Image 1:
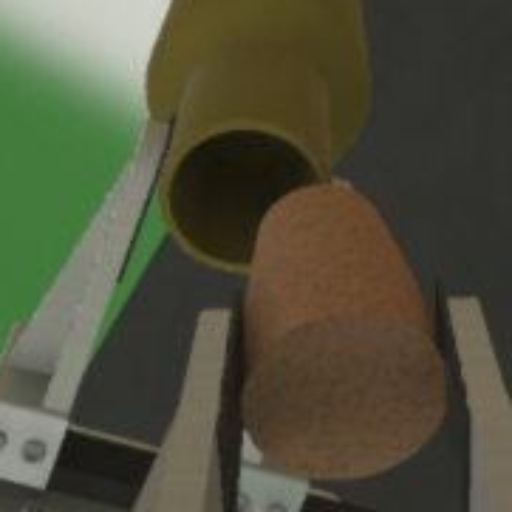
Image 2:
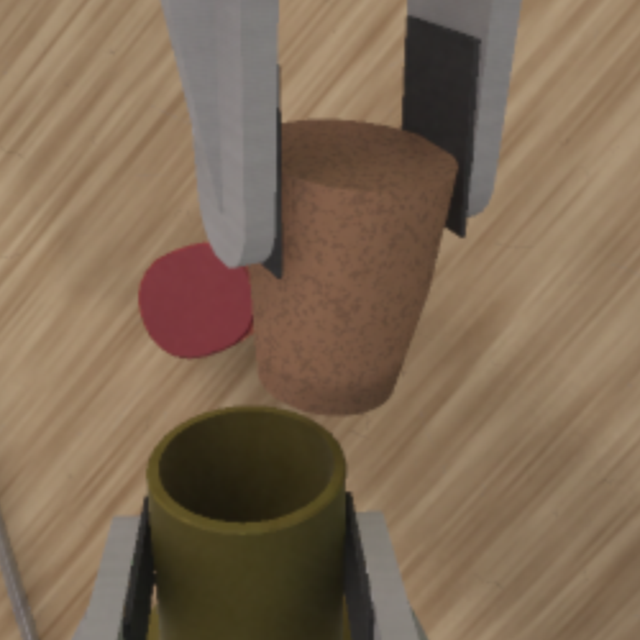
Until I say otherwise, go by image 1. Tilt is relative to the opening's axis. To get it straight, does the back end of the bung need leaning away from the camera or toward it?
Toward the camera
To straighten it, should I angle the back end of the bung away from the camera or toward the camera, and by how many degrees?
Toward the camera, 2 degrees
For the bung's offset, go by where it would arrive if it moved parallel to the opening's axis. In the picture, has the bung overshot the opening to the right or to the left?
It has overshot to the right.
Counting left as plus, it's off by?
-14.0 mm
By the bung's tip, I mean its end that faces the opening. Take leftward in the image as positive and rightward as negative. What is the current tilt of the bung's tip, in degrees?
5°
